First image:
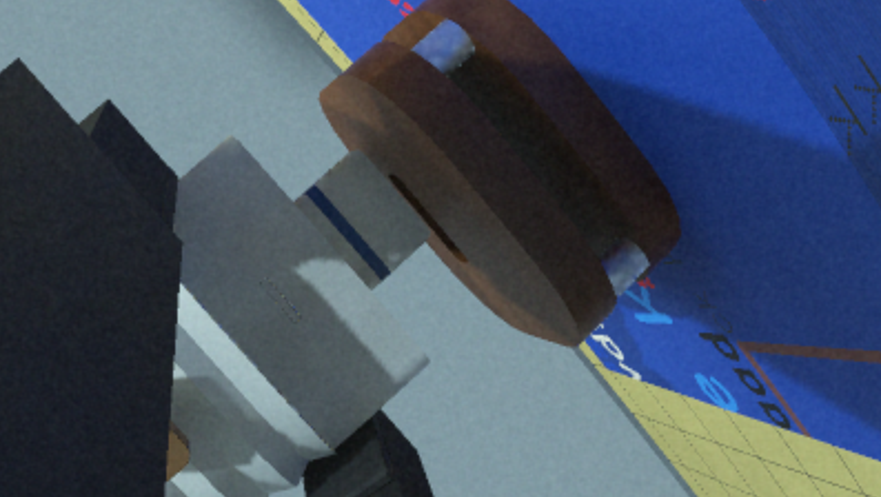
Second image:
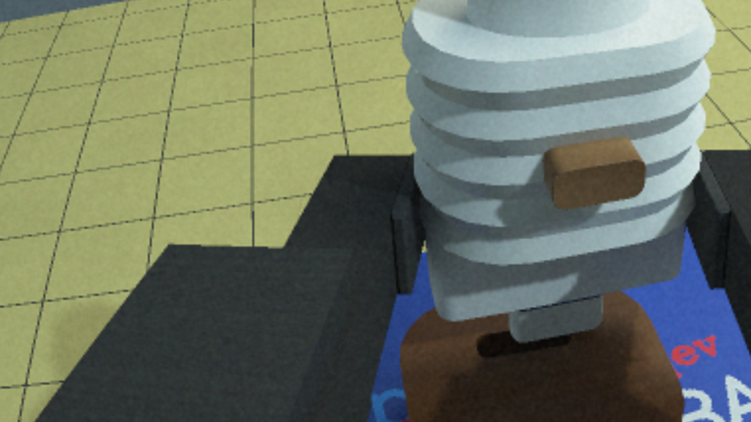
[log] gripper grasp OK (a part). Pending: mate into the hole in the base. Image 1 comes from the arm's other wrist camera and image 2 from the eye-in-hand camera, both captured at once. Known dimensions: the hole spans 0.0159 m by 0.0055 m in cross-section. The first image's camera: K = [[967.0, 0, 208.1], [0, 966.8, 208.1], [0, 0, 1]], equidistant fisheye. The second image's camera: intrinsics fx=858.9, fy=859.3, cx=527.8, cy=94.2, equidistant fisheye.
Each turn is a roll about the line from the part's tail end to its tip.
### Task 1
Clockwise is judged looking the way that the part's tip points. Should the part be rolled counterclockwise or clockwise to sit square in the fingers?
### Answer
Clockwise
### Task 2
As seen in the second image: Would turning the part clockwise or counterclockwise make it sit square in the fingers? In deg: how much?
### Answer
Clockwise, 13.9°
